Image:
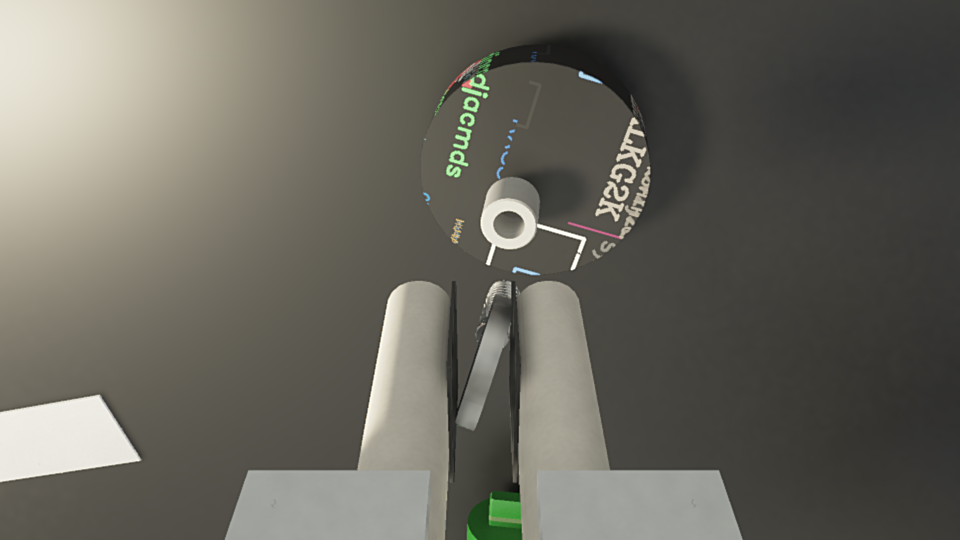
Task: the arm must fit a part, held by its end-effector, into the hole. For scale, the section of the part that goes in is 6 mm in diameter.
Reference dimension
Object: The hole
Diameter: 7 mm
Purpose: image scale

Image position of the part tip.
(505, 293)

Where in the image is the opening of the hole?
(508, 225)

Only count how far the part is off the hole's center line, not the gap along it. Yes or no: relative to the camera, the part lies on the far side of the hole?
No

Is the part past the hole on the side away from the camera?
No

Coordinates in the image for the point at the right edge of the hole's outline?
(524, 227)

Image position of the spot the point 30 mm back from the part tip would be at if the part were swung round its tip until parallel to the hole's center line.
(489, 396)

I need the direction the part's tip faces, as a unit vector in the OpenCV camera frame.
[0.17, -0.47, 0.87]

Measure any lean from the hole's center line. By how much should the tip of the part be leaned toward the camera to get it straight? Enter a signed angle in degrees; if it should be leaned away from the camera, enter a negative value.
1.9°

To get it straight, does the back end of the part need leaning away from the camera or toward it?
Away from the camera

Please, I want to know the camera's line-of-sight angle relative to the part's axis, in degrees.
31.0 degrees

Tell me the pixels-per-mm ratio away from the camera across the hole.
4.1

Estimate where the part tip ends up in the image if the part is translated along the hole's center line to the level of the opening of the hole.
(516, 222)

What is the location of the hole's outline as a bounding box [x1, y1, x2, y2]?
[493, 210, 524, 239]
